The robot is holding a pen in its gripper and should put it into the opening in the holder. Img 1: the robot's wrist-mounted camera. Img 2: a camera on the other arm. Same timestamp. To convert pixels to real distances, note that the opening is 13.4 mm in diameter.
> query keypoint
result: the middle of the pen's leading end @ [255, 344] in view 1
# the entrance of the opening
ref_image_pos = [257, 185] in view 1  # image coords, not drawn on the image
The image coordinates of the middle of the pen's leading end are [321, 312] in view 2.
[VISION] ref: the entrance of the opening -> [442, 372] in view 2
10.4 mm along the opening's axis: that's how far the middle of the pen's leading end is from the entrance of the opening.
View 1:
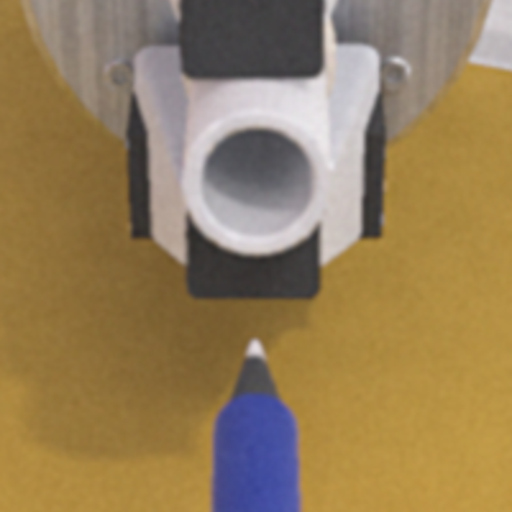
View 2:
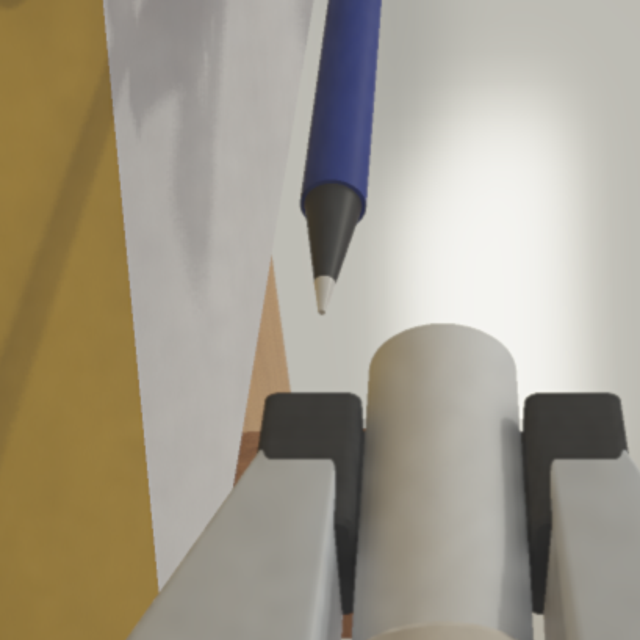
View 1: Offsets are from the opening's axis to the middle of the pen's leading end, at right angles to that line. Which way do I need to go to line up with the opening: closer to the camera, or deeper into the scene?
Closer to the camera.
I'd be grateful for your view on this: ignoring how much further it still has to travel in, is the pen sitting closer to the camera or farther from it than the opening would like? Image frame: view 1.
farther
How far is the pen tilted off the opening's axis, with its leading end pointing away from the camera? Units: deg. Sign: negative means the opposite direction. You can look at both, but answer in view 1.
0
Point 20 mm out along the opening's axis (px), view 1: [256, 258]
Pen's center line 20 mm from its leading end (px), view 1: [255, 428]
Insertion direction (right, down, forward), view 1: [0.02, -0.62, 0.78]
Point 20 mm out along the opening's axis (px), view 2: [442, 259]
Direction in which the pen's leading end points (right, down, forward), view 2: [0.00, 0.65, -0.76]
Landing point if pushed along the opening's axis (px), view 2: [314, 374]
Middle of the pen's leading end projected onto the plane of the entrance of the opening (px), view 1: [255, 304]
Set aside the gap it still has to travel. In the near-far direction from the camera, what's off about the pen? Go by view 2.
It's too far from the camera.
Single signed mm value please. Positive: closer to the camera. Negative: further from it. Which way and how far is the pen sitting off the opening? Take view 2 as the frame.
-1
